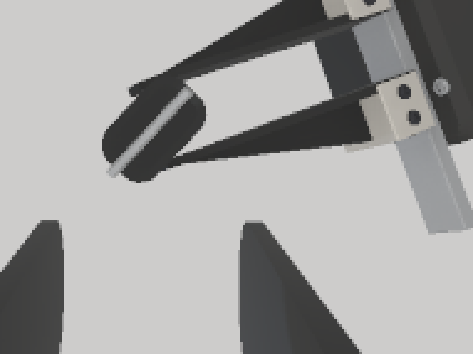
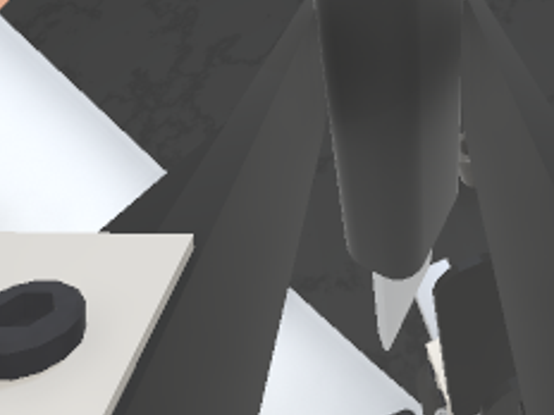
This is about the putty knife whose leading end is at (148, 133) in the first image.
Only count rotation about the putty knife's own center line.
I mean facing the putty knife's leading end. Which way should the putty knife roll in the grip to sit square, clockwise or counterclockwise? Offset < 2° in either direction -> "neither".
Clockwise

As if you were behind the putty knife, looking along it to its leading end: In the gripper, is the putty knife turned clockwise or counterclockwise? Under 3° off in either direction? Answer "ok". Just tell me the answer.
Clockwise

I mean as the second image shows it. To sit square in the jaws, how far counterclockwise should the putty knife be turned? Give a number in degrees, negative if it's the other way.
27

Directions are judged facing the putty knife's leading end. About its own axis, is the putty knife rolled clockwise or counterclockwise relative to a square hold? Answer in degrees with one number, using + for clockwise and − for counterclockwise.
-27
